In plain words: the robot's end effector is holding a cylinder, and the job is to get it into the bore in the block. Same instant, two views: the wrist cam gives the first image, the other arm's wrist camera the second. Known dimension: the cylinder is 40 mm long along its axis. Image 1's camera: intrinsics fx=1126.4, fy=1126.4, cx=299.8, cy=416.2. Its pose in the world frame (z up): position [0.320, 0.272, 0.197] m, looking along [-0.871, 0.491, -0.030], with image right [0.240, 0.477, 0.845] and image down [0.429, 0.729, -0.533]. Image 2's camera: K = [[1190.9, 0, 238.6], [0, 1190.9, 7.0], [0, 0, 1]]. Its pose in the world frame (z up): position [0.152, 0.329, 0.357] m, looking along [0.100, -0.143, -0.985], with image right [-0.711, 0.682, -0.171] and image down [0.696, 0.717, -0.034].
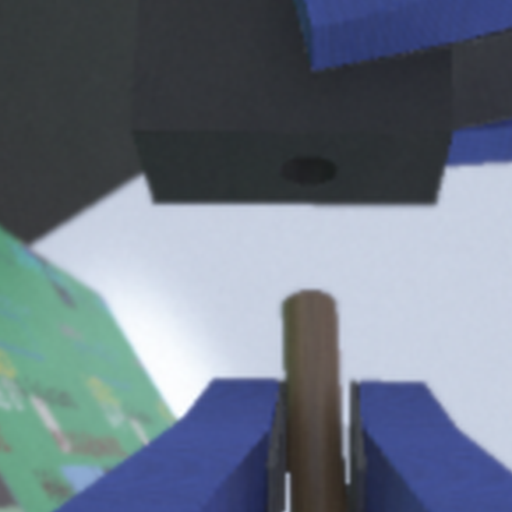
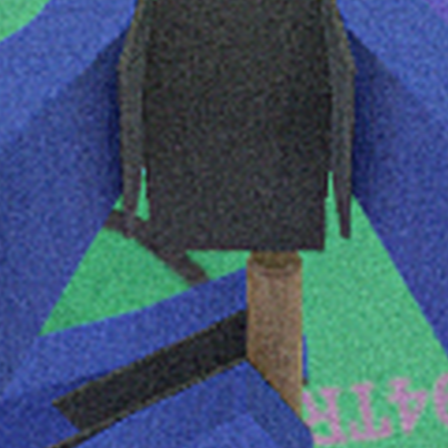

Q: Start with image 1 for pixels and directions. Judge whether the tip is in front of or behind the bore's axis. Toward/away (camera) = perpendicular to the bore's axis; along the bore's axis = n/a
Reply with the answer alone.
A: Behind

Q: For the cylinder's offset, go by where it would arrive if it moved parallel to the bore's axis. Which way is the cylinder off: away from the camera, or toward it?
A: away
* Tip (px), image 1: (309, 297)
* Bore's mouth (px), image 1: (308, 171)
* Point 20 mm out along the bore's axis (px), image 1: (307, 315)
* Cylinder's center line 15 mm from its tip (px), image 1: (313, 408)
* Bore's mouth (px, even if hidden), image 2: (237, 158)
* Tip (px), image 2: (274, 255)
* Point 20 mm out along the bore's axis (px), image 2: (237, 281)
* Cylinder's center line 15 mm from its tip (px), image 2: (275, 344)
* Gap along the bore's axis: 16 mm
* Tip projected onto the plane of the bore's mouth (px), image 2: (276, 159)
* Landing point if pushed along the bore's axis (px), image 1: (309, 188)
